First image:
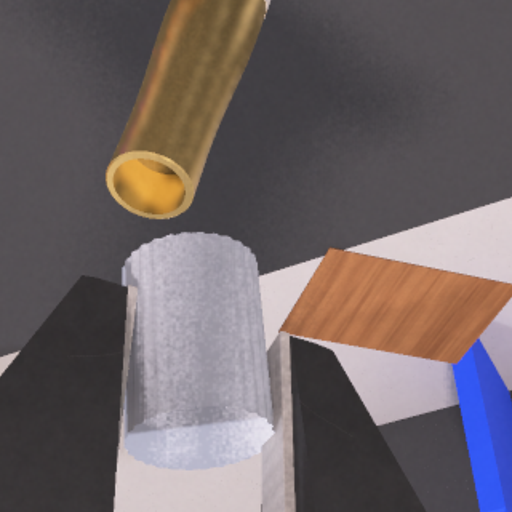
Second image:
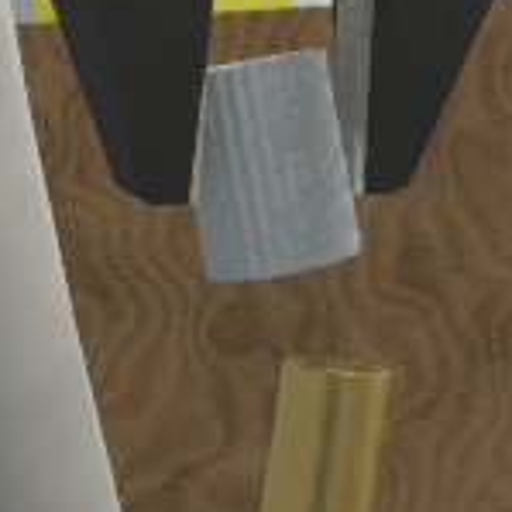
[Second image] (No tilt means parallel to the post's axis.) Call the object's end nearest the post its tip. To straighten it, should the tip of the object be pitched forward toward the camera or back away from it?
The tip should be pitched forward toward the camera.
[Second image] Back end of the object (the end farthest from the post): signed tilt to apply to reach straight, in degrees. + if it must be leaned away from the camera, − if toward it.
6°
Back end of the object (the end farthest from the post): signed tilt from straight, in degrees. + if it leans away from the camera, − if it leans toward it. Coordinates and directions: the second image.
-6°
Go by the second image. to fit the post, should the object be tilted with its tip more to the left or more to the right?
left
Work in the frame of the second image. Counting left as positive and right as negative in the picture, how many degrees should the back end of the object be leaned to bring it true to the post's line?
-18°
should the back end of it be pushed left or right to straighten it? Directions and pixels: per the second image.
right
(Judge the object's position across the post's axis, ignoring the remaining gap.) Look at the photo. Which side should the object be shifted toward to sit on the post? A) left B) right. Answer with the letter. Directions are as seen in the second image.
B
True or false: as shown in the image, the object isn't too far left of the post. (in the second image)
False
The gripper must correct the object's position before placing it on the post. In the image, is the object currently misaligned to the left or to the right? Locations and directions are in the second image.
To the left
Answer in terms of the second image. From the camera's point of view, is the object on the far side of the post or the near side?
The near side
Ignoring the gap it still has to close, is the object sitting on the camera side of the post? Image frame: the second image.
Yes
